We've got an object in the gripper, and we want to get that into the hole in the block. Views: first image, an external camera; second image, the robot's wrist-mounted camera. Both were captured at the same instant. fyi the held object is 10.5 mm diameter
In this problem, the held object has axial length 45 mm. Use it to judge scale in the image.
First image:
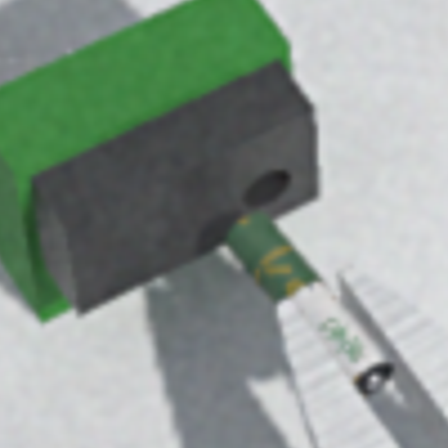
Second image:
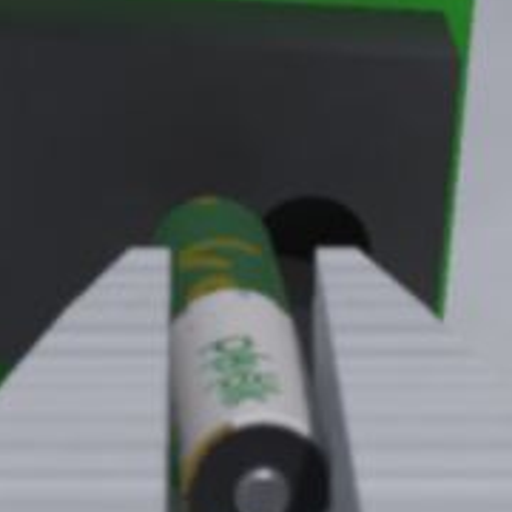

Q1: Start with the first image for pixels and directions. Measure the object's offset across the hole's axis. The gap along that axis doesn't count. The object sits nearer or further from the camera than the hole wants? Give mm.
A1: Nearer, 5.7 mm.

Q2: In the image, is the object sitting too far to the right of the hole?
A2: No

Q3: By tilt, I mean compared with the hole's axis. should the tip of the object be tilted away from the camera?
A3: no

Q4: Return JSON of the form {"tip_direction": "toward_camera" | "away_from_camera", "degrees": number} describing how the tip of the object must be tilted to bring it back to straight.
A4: {"tip_direction": "toward_camera", "degrees": 1.9}

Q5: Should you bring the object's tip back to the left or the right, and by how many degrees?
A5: The right, 4.4°
